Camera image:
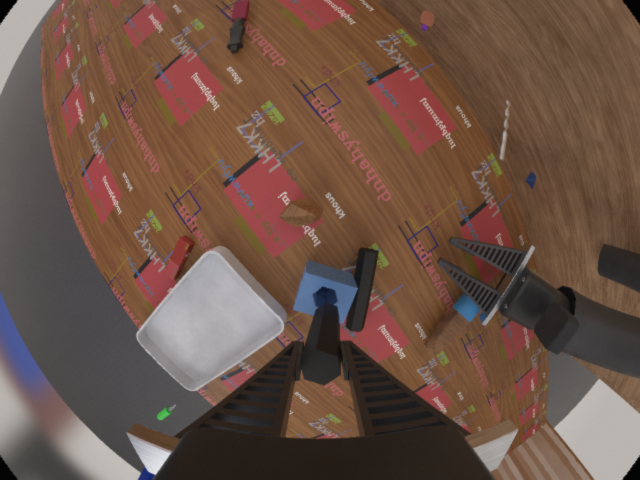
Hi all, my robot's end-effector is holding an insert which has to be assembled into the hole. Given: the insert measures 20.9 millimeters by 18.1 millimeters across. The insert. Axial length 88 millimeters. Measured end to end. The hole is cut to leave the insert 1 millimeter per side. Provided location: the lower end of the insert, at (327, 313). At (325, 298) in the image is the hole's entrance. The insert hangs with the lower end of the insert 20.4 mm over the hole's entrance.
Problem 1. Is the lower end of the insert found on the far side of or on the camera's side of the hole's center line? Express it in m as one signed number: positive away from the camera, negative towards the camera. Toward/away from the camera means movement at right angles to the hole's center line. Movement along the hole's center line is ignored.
0.0049

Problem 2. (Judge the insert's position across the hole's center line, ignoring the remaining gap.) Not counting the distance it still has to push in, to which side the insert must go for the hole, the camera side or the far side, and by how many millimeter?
To the camera side, 4.9 mm.

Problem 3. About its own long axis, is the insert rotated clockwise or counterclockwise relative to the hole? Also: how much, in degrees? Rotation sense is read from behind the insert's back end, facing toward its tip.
clockwise, 0.8°

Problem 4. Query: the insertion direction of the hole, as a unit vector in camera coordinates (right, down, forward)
[0.00, -0.19, 0.98]

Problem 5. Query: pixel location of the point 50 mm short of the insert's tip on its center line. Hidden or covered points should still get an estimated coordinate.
(324, 337)

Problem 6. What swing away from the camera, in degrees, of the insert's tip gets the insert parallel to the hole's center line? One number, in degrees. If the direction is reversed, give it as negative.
-11.0

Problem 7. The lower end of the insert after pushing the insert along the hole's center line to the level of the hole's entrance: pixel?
(326, 303)

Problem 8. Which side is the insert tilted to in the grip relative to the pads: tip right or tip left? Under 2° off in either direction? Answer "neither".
right

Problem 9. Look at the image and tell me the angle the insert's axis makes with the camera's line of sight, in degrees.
17.6°

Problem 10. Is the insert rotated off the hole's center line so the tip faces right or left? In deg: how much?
right, 3.2°

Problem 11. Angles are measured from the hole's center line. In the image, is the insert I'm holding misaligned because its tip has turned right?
Yes
